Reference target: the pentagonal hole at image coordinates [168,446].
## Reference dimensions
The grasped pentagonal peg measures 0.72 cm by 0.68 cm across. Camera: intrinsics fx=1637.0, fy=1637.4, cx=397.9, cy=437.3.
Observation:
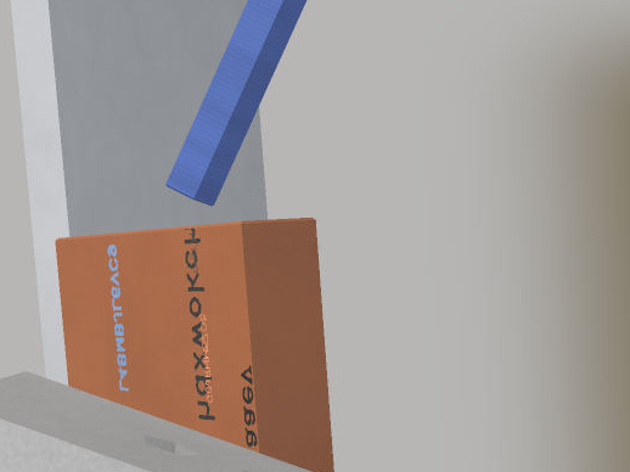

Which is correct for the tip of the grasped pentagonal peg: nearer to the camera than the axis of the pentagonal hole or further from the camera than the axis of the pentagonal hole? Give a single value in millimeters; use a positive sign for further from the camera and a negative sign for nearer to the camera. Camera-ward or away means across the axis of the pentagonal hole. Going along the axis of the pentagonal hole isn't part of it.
3.5
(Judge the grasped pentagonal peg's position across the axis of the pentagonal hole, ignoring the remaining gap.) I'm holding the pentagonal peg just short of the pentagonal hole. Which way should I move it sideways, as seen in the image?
Right.
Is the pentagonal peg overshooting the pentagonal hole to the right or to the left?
left
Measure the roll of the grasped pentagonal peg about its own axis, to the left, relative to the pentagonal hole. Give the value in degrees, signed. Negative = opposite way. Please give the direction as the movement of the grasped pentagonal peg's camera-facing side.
11
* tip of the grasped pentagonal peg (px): (187, 194)
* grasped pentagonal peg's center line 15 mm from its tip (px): (233, 91)
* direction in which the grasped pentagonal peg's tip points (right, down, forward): [-0.43, 0.89, 0.15]
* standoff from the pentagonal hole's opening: 32.8 mm
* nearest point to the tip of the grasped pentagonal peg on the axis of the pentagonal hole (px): (244, 215)
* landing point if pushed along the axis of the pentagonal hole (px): (113, 423)
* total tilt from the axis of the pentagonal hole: 7°
